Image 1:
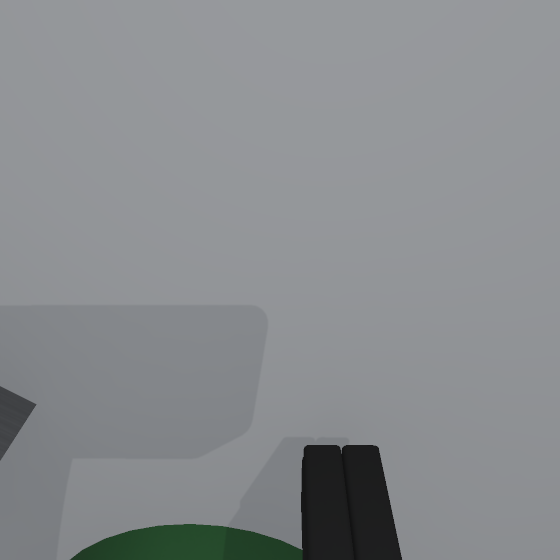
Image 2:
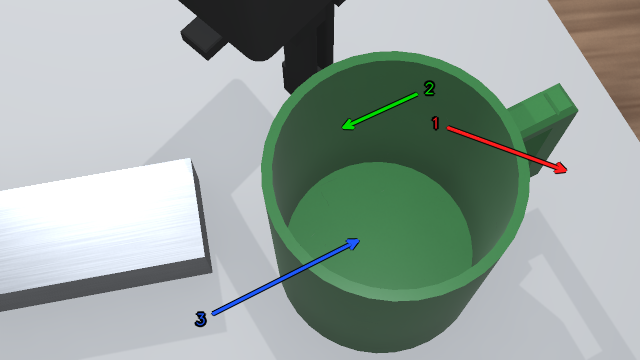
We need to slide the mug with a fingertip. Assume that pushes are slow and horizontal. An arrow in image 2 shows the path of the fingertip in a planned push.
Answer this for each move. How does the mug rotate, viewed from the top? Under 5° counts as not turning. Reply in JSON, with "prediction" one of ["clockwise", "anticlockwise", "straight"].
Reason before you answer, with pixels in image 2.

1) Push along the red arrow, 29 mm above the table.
Center of mass: (397, 215)
Path: (448, 127) to (564, 170)
Looking along the push, its line passes 46 mm left of the center of mass.
Pushing on the left turns it clockwise.
Answer: {"prediction": "clockwise"}
